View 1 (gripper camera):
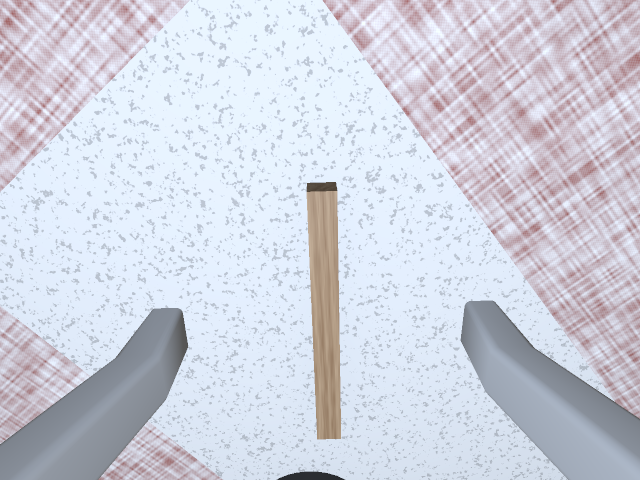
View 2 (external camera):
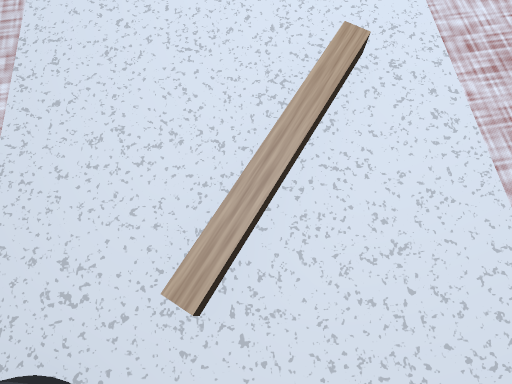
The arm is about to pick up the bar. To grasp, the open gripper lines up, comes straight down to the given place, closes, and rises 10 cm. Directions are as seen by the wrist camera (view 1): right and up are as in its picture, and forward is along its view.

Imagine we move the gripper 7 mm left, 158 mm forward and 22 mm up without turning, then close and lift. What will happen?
It's held firmly, and lifts cleanly.

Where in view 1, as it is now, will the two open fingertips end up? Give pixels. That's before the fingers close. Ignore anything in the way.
(250, 241) and (369, 238)

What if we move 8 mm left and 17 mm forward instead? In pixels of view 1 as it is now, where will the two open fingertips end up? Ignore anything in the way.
(176, 316) and (418, 311)

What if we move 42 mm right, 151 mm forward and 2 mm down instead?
(332, 283) and (455, 280)

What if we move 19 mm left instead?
(110, 329) and (387, 323)

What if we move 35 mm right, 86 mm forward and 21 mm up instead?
(320, 243) and (482, 240)

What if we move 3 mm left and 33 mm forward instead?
(206, 309) and (423, 304)

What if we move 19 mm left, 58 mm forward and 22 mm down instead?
(179, 358) and (366, 353)

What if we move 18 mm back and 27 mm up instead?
(161, 220) and (488, 212)

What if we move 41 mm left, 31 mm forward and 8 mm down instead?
(84, 337) and (304, 332)
